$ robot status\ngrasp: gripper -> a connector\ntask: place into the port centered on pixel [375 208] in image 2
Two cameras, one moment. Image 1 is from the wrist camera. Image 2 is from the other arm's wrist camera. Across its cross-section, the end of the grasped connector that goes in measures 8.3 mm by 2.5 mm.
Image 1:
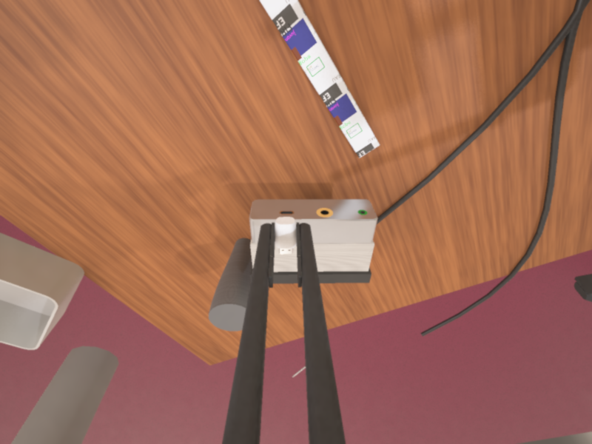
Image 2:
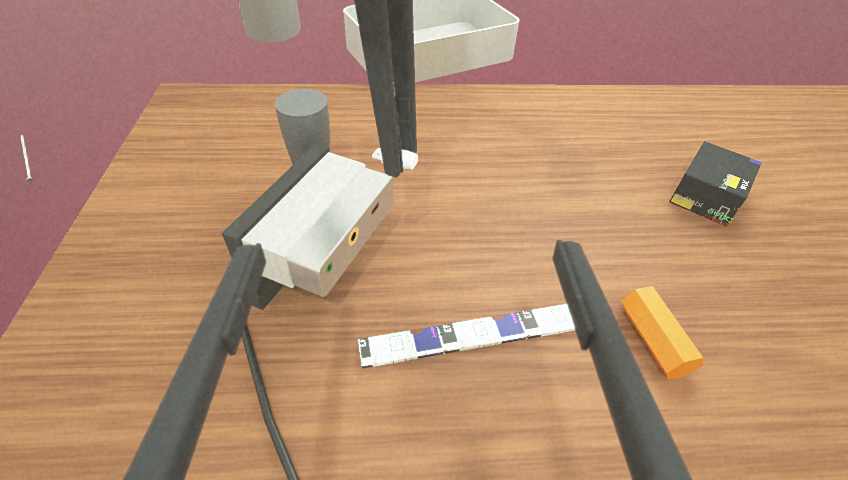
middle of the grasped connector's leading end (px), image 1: (286, 252)
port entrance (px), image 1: (286, 212)
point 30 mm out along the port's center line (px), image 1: (286, 174)
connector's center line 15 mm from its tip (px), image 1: (285, 234)
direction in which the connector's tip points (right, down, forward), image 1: [0.00, 0.75, 0.66]
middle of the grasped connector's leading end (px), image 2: (374, 153)
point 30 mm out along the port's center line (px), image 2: (417, 223)
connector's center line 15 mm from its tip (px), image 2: (398, 158)
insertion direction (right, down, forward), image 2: [-0.91, -0.32, 0.26]
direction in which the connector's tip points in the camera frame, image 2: [-0.91, -0.26, 0.32]
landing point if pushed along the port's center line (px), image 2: (372, 152)
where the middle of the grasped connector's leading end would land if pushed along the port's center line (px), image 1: (286, 254)

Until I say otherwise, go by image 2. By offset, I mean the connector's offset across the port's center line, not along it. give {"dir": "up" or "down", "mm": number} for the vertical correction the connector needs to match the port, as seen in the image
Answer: {"dir": "down", "mm": 31.8}

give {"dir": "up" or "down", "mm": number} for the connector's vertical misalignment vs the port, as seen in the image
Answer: {"dir": "up", "mm": 31.8}

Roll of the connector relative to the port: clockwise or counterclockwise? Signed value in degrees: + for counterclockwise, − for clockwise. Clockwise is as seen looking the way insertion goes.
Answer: 0

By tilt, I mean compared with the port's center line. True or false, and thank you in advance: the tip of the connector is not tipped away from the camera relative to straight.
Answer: False

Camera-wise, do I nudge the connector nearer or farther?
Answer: farther

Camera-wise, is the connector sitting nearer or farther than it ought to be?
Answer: nearer

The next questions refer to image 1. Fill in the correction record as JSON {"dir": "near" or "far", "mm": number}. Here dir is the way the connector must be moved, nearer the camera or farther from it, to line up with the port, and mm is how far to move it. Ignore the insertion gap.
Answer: {"dir": "far", "mm": 44.2}

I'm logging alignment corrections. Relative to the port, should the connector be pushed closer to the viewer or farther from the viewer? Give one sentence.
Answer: It should be pushed farther from the viewer.
